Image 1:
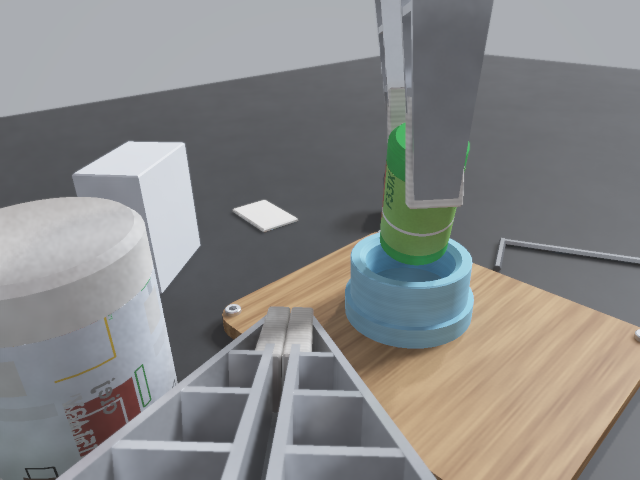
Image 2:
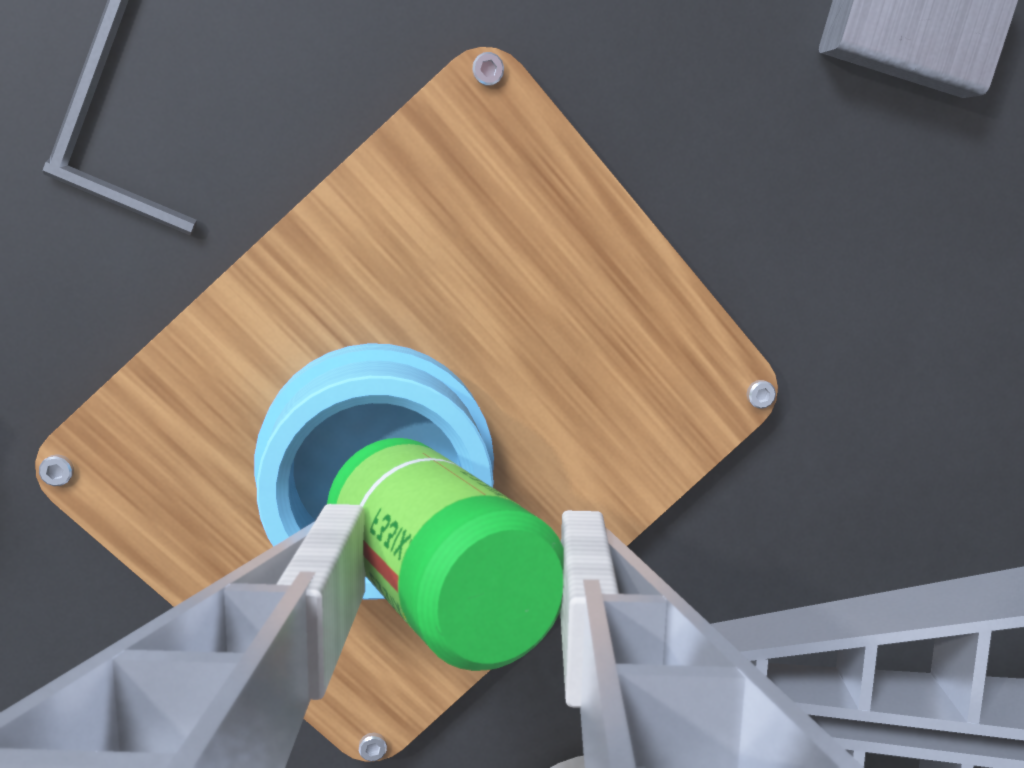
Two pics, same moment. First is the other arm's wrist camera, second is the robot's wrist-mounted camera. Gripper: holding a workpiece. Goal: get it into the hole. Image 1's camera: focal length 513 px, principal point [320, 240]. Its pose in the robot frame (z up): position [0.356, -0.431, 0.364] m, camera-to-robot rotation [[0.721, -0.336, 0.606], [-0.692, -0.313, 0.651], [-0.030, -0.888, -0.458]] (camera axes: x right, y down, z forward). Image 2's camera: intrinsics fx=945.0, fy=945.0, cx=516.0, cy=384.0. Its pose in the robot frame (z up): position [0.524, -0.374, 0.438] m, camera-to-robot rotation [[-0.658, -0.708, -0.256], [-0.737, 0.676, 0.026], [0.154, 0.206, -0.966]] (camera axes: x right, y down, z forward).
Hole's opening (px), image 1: [410, 255]
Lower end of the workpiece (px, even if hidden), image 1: [412, 244]
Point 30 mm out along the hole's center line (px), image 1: [415, 173]
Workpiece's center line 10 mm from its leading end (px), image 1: [416, 222]
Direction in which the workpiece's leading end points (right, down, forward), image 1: [0.02, 0.69, 0.72]
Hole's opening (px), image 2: [377, 491]
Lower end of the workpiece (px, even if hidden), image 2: [387, 499]
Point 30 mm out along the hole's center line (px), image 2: [379, 555]
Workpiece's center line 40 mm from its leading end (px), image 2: [491, 587]
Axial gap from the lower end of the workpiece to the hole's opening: 5.4 mm
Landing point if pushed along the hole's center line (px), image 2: [387, 489]
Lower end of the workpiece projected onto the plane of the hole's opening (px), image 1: [412, 257]
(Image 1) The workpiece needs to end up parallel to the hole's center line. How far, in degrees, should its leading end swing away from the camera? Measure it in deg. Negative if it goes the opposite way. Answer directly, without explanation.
-19
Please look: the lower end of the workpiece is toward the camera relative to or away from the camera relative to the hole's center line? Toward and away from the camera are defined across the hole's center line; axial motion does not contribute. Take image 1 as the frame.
Toward
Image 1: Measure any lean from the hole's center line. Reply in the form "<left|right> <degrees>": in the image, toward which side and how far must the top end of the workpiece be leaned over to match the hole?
left 4
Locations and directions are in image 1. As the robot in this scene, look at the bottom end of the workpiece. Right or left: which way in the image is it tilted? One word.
left
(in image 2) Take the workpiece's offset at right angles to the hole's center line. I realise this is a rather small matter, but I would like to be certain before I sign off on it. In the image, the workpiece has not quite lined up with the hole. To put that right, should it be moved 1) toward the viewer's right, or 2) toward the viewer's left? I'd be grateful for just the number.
2
